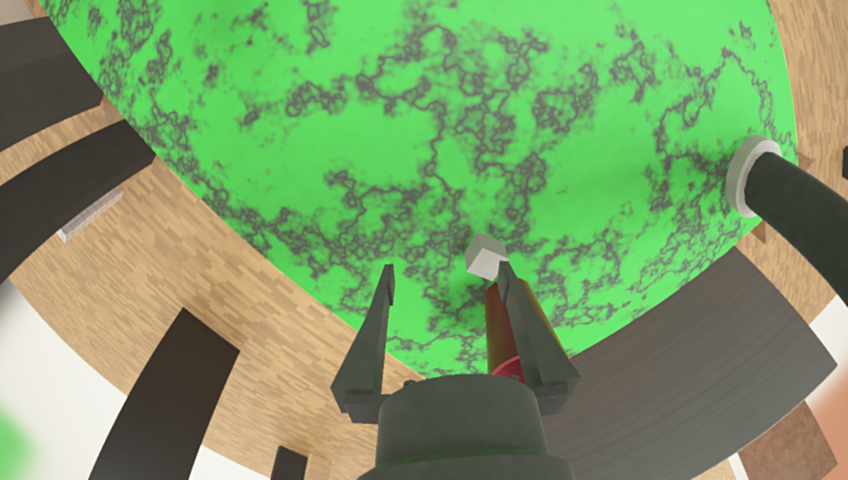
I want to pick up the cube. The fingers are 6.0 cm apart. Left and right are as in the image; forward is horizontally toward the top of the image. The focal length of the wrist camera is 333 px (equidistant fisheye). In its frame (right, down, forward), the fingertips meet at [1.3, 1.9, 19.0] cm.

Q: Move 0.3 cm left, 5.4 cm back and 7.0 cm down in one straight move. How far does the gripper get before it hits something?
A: About 7.2 cm
